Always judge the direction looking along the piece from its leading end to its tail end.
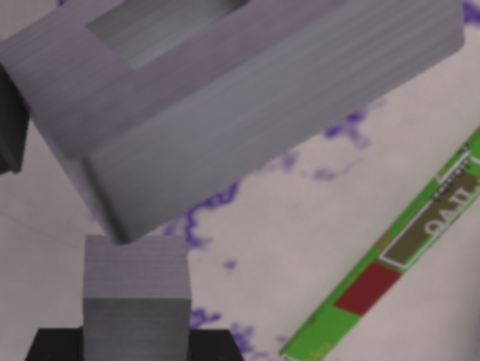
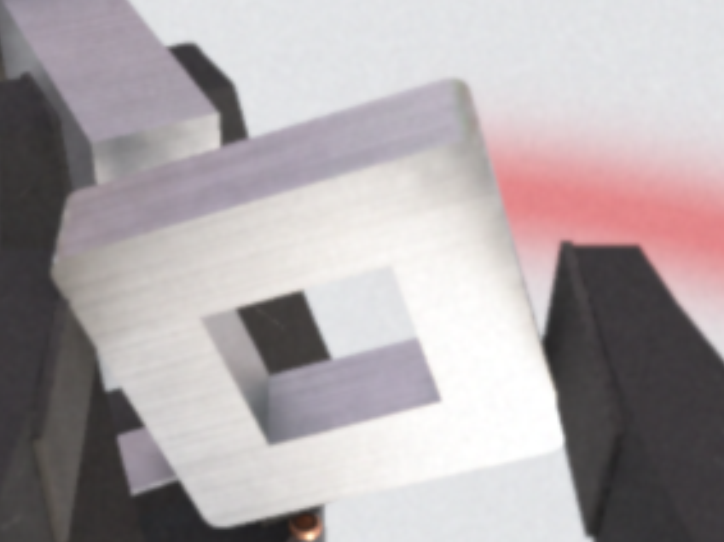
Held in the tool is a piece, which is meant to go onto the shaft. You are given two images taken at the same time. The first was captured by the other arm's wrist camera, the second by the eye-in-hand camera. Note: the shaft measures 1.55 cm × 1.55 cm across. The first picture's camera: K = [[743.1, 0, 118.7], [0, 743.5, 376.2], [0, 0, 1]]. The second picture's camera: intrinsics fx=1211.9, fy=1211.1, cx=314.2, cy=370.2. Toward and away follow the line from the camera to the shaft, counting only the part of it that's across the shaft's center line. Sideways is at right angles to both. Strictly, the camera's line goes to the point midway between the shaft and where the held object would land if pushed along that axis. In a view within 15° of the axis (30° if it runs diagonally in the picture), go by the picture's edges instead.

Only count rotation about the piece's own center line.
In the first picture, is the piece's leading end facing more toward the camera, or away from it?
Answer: away
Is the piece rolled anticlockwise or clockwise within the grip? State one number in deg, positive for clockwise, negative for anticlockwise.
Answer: 19
